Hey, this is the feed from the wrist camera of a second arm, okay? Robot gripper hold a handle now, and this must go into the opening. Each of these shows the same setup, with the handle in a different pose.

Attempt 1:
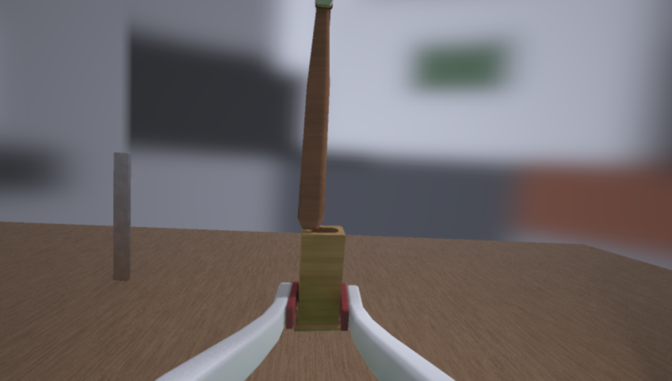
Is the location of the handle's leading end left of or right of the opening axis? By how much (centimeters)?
Left, 0.5 cm
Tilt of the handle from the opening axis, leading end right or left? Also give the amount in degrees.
0°
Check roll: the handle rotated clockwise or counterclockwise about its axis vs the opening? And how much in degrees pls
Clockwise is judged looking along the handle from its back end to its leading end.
Clockwise, 16°
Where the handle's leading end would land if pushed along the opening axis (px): (309, 231)

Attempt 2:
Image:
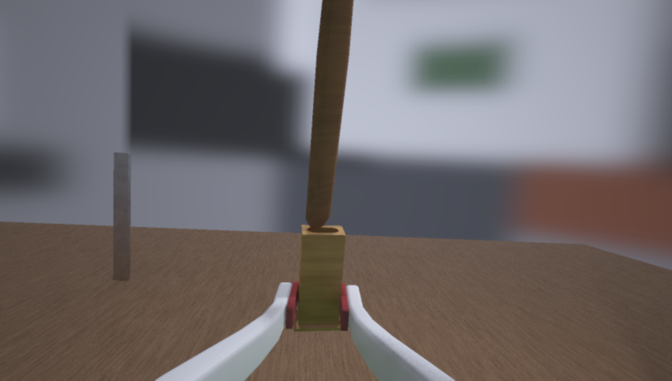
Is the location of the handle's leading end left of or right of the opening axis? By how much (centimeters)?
Left, 0.2 cm
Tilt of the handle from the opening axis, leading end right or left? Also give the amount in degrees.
Left, 2°
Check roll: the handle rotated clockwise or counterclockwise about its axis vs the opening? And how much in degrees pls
Counterclockwise, 25°
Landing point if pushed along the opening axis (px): (317, 227)
